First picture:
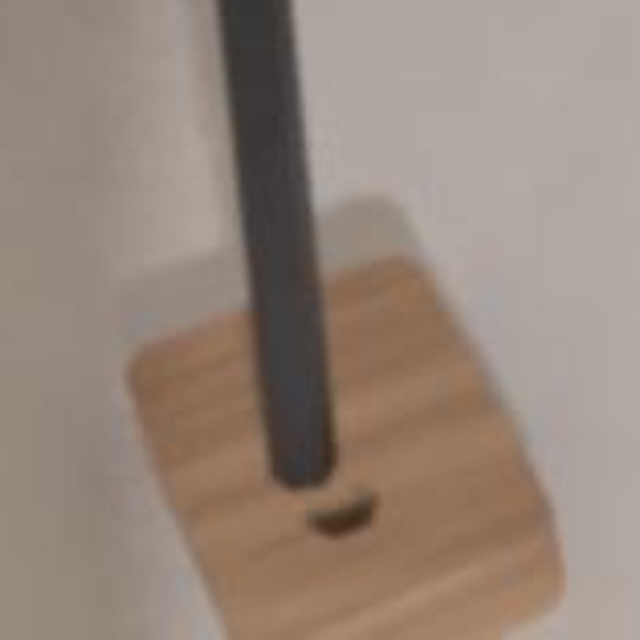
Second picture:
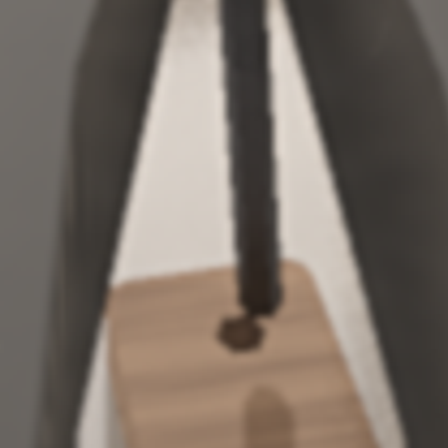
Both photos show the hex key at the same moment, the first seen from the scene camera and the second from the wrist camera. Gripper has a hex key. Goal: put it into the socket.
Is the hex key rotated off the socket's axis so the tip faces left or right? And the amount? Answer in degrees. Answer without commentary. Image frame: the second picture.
Right, 5°

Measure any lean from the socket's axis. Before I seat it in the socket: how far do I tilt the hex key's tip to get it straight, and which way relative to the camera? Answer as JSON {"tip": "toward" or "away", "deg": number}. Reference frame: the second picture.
{"tip": "toward", "deg": 2}

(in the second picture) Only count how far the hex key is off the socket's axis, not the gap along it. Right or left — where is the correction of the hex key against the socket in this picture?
Left

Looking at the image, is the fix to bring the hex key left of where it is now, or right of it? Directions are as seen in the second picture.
The fix is to bring it left.

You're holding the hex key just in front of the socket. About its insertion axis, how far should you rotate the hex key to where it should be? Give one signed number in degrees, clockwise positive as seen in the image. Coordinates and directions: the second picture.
-13°

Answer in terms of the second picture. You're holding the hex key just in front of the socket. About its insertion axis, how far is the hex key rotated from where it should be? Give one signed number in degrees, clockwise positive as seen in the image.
+13°
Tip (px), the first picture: (304, 472)
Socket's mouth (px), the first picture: (341, 508)
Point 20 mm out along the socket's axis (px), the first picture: (290, 284)
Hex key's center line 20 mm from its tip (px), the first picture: (278, 233)
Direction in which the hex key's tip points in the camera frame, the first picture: [-0.02, 0.84, 0.55]
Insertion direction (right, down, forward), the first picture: [0.06, 0.81, 0.59]
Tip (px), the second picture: (260, 305)
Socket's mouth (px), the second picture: (240, 333)
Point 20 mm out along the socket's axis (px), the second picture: (248, 170)
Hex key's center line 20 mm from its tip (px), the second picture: (251, 143)
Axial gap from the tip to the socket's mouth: 4 mm
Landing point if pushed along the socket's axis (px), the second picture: (259, 335)
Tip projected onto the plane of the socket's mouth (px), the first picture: (314, 513)
